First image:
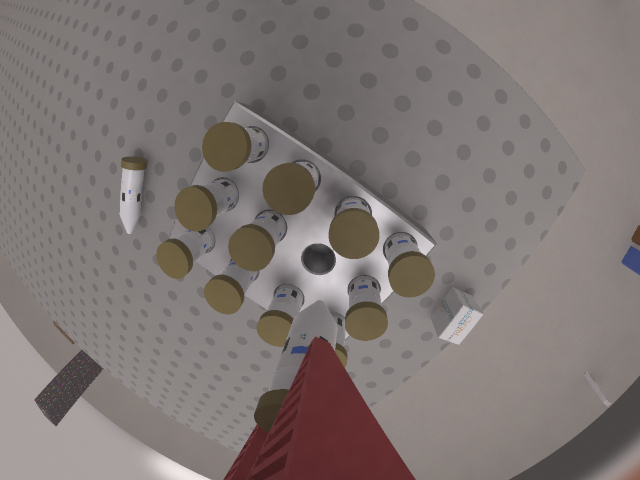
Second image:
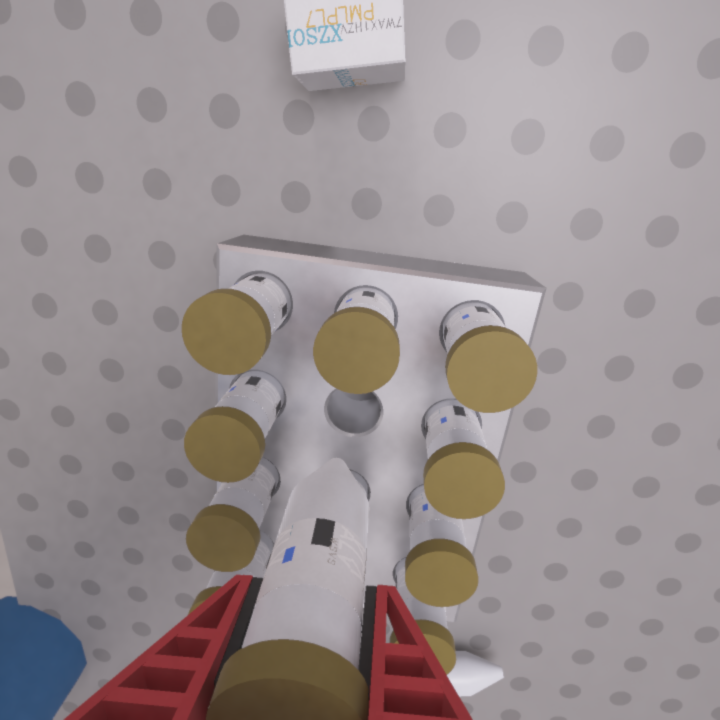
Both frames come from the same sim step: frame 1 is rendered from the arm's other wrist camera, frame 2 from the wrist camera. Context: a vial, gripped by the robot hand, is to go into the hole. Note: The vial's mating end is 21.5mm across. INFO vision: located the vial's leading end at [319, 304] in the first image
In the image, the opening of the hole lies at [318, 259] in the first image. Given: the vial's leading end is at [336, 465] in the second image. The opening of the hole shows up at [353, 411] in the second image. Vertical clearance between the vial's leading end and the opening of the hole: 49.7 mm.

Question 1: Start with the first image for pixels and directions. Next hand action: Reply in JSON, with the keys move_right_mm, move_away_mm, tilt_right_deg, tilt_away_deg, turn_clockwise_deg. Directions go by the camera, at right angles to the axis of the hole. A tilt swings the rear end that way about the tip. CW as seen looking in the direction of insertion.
{"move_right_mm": -6.8, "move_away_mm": -1.6, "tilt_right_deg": 1, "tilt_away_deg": -1, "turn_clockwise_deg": 0}
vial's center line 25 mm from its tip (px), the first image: [312, 334]
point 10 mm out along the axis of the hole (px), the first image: [316, 266]
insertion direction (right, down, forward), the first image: [0.09, -0.35, 0.93]
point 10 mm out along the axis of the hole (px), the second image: [351, 422]
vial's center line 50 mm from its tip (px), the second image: [310, 607]
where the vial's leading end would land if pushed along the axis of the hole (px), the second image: [352, 395]
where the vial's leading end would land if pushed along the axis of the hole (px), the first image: [327, 263]

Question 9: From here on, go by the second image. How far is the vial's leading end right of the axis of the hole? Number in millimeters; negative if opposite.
-1.7

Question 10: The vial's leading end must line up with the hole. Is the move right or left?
right
